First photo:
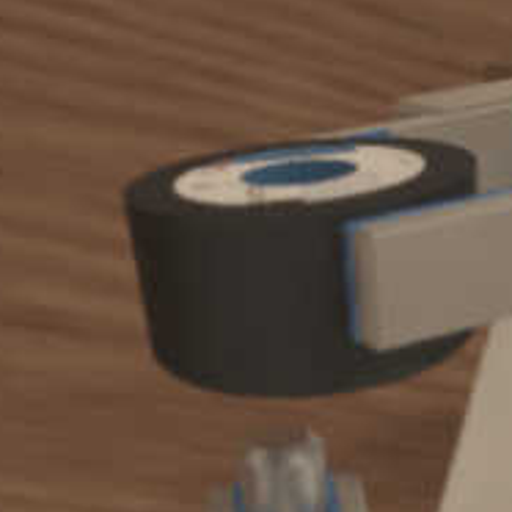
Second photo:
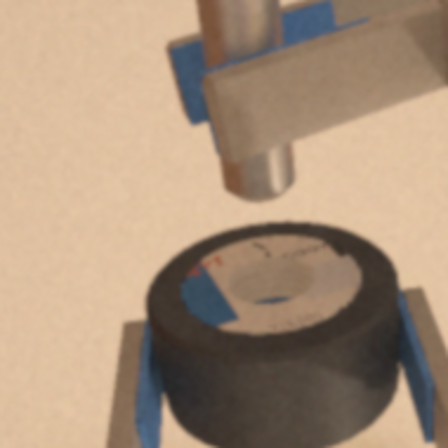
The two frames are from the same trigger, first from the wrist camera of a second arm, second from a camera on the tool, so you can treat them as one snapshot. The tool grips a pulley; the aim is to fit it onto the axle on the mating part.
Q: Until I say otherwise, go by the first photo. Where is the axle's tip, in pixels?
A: (278, 436)
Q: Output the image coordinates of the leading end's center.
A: (313, 333)
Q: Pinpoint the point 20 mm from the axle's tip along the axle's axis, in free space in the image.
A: (257, 260)
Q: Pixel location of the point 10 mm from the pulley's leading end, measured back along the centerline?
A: (305, 241)
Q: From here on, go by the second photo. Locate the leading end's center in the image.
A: (271, 279)
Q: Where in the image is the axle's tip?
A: (260, 190)
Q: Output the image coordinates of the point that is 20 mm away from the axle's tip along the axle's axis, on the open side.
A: (275, 311)
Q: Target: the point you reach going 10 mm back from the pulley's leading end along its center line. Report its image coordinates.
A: (277, 337)
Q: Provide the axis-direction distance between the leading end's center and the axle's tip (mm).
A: 11
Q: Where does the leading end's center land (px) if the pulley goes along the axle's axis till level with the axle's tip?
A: (262, 209)
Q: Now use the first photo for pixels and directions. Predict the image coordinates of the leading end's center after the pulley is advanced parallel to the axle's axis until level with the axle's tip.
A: (321, 424)
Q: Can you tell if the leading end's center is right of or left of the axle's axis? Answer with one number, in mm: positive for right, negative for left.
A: +5
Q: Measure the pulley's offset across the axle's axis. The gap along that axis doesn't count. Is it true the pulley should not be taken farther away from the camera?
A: Yes
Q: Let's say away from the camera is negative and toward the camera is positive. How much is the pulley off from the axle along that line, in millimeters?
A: -2 mm
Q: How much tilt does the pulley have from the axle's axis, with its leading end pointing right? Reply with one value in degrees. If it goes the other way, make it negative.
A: 0
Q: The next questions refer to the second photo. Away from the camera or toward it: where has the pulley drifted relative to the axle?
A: Toward it
